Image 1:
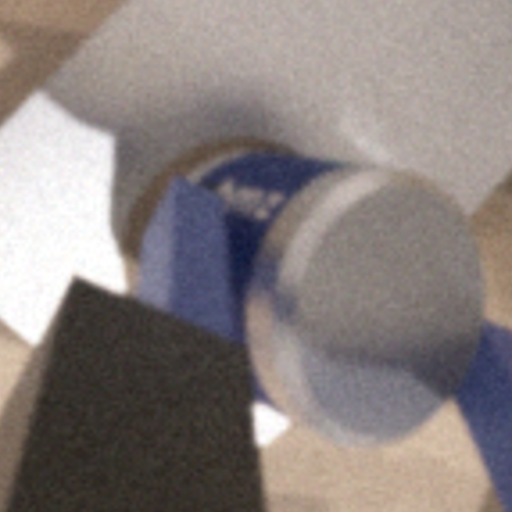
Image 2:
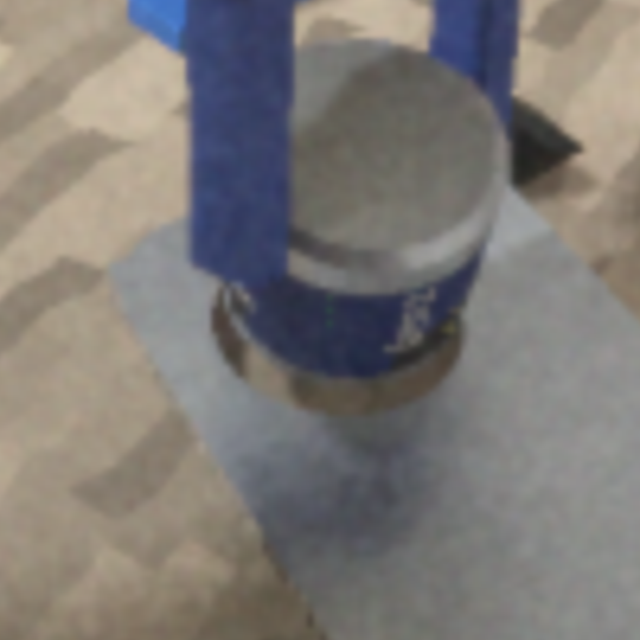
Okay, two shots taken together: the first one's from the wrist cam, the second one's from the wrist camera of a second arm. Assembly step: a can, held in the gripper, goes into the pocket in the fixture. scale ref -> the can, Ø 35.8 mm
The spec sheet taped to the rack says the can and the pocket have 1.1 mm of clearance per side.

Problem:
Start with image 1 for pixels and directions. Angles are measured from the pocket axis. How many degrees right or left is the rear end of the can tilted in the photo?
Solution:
16° right.

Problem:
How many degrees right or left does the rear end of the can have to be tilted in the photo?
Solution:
16° left.

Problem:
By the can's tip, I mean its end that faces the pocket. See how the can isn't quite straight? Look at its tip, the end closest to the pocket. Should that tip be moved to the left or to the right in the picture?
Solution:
Right

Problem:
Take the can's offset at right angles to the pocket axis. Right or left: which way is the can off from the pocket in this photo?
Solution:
It's off to the left.

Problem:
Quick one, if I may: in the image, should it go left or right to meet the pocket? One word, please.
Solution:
right

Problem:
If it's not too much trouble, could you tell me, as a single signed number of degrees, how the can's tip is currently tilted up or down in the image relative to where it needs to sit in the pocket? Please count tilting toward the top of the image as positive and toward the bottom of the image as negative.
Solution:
-6°

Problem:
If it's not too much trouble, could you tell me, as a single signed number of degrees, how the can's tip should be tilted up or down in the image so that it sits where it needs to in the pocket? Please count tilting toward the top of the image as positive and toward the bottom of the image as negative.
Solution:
+6°
